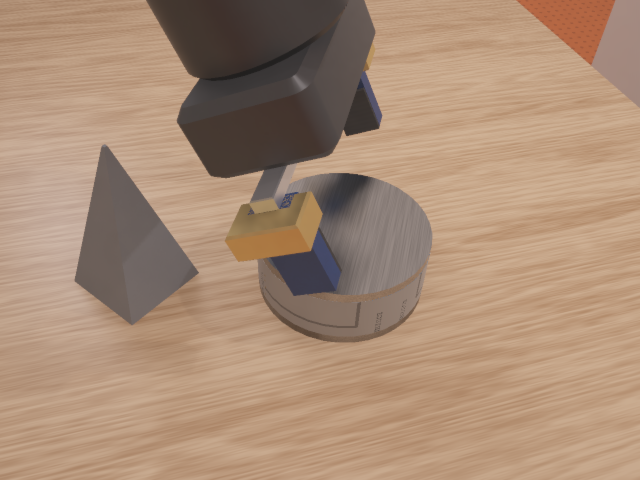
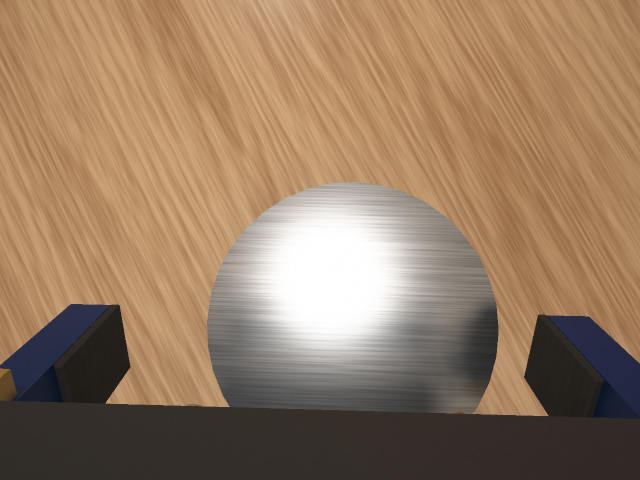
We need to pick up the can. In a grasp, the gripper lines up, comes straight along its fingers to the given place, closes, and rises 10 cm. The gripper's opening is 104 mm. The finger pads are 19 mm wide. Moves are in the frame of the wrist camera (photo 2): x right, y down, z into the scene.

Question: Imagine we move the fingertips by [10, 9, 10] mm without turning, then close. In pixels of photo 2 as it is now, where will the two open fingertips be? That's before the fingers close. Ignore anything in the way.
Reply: [176, 359] and [545, 368]

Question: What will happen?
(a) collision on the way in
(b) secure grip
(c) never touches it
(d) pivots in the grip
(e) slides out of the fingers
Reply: e

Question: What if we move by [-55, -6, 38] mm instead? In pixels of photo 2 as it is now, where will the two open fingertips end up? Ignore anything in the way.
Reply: [18, 294] and [315, 301]
